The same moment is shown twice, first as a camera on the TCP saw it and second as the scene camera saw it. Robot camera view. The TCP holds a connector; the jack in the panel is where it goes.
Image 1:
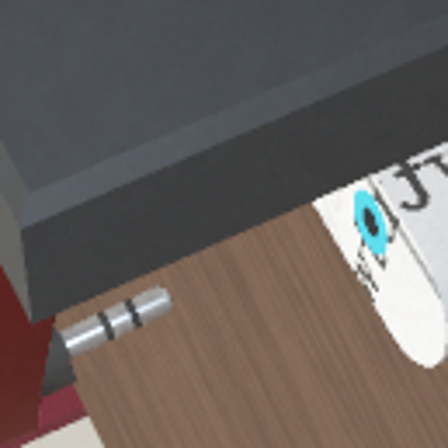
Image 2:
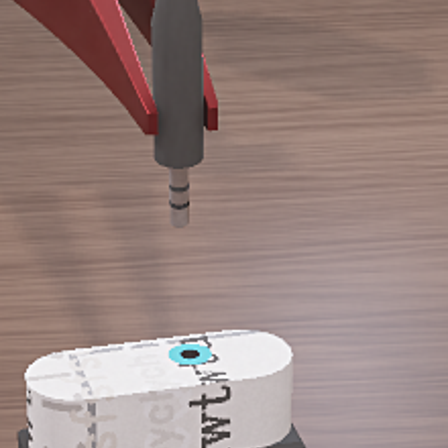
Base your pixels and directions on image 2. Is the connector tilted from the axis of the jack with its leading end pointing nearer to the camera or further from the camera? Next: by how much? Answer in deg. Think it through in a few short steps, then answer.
If it were straight, the connector would be seen about 64° from end-on
It's seen about 60° from end-on
Its rear end leans 64 - 60 = 4° nearer to the camera, so its leading end points further from the camera
Final answer: further, 4 degrees
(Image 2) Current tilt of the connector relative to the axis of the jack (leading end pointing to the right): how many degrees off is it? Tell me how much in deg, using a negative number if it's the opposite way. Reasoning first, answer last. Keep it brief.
Leading end at (179, 224)
30 mm back along its center line: (177, 75)
If it were straight, that would be at (177, 69)
The difference has a component of 0.0 px to the right
At about 5.73 px/mm, that's 0.0 / 5.73 = 0.0 mm
Its rear end leans asin(0.0 / 30) = 0° that way
Final answer: 0
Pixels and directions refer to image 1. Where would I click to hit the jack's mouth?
(370, 222)
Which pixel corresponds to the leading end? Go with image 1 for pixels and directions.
(167, 297)
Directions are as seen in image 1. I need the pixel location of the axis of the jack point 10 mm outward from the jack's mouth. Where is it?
(297, 254)
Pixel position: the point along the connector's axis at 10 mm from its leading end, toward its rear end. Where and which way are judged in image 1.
(91, 333)
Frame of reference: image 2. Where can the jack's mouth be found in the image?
(189, 354)
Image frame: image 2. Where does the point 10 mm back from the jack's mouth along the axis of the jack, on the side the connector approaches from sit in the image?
(189, 306)
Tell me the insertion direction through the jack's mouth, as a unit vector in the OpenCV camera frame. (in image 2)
[0.00, 0.88, 0.48]
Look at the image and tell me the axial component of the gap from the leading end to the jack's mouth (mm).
26.6 mm
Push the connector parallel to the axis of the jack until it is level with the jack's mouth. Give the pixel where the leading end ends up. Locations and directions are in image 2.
(181, 354)
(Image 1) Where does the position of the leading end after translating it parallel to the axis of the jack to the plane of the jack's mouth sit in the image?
(365, 209)
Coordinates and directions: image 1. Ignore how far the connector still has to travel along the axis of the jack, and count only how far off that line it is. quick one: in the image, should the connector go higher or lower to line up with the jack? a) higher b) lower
b
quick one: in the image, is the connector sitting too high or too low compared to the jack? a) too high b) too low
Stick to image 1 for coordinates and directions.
a
